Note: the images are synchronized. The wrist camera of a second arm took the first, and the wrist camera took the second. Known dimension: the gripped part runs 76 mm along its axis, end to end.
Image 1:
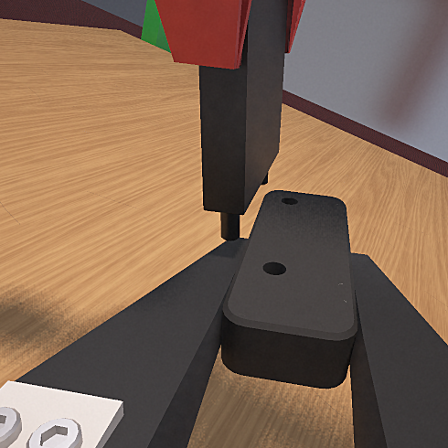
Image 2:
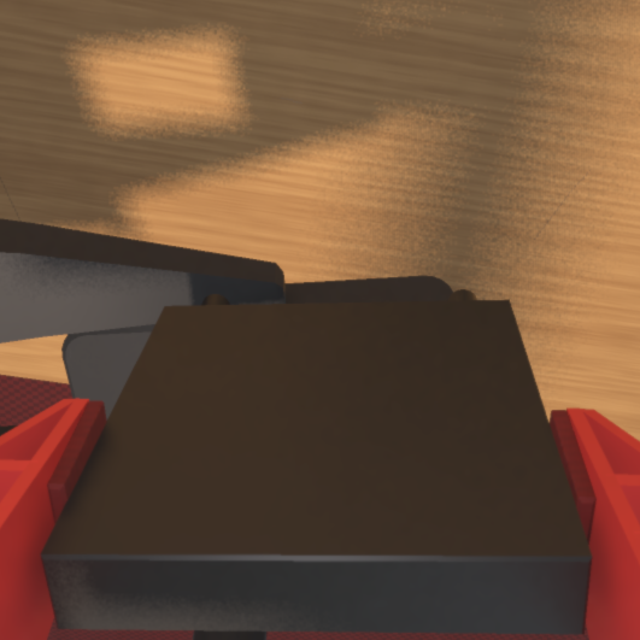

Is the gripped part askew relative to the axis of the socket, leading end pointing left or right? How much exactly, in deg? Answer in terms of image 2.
0.4° right

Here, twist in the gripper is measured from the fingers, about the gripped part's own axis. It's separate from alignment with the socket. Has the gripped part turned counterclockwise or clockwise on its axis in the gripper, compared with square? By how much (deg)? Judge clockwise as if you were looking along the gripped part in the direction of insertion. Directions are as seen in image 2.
2.0° counterclockwise

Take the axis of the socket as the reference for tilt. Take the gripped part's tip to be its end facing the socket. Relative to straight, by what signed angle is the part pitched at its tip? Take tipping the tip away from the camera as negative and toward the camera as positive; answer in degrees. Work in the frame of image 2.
-1.9°

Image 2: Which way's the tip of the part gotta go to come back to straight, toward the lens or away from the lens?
Toward

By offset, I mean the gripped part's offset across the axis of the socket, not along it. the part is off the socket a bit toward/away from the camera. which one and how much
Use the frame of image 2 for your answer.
toward, 15.6 mm

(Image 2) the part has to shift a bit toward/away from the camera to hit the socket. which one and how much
away, 15.6 mm

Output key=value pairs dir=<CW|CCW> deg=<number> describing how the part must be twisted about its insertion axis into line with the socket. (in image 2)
dir=CCW deg=2.4

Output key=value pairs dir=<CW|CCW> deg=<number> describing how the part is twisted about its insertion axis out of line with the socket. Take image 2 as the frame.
dir=CW deg=2.4

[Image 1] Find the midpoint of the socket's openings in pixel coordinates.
[283, 229]

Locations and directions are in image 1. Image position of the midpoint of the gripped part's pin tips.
[247, 206]

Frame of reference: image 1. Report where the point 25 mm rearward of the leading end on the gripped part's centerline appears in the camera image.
[249, 134]

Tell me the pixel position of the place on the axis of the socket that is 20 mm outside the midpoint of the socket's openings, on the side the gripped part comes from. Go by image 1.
[289, 169]

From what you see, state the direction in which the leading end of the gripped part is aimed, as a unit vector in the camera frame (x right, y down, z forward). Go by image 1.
[-0.04, 0.89, 0.46]

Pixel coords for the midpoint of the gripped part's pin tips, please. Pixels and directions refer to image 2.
[338, 303]

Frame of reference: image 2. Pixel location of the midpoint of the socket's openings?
[288, 363]

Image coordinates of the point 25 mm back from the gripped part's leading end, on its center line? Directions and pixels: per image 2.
[332, 369]

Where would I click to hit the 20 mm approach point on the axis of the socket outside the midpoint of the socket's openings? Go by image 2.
[279, 422]

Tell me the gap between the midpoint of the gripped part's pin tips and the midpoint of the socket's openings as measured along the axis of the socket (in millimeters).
1.3

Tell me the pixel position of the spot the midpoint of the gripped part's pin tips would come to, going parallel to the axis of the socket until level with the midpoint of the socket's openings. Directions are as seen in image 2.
[338, 300]

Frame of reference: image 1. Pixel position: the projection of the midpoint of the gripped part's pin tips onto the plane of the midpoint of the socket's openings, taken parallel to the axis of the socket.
[247, 209]
